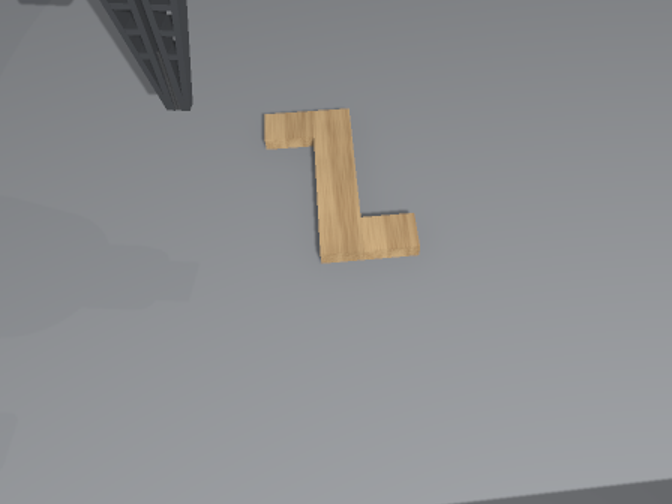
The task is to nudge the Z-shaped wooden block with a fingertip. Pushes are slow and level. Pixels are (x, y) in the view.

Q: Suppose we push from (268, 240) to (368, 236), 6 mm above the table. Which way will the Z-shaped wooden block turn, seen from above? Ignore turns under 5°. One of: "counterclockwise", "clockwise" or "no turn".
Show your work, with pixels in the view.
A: In the view, it goes mostly right.
The center of mass is at (336, 179).
The push's line passes below the center of mass.
Pushing right, below the center of mass, turns it counterclockwise.
Answer: counterclockwise
